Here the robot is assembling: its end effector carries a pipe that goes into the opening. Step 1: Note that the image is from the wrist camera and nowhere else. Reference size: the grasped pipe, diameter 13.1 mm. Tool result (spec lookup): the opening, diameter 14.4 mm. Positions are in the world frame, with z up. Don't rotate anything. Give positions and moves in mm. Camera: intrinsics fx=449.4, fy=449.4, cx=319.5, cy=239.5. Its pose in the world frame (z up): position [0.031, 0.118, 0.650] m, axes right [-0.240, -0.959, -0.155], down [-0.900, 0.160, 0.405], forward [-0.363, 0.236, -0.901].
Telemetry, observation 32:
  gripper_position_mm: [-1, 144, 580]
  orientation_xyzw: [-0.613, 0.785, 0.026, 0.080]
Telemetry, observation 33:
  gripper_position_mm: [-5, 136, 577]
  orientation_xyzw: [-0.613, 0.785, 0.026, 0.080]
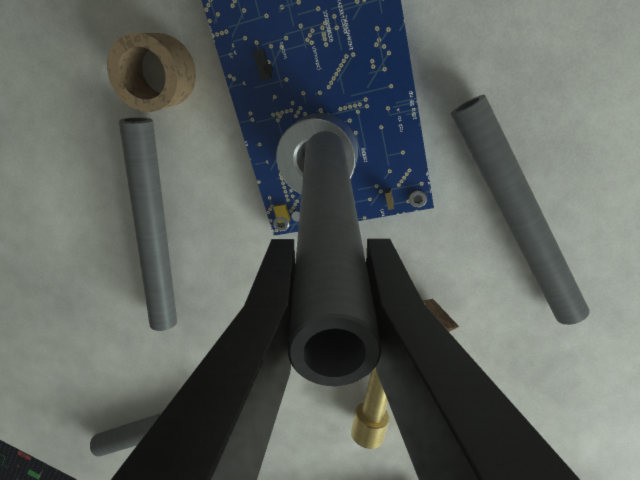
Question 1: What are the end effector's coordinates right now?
[-5, 136, 577]
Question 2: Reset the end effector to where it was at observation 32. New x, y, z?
[-1, 144, 580]
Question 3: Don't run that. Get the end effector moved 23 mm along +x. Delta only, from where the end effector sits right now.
[23, 0, 0]
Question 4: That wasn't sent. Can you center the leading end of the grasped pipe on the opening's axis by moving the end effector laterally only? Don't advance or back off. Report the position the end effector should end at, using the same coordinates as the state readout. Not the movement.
[-10, 143, 577]
